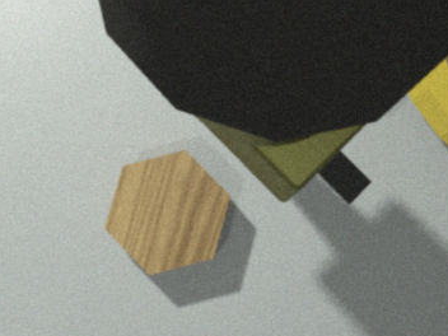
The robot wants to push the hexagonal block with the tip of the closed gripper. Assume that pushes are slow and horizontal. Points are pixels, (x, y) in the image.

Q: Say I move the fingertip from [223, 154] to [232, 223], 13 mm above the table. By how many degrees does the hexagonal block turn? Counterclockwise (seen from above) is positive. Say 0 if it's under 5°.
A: -24
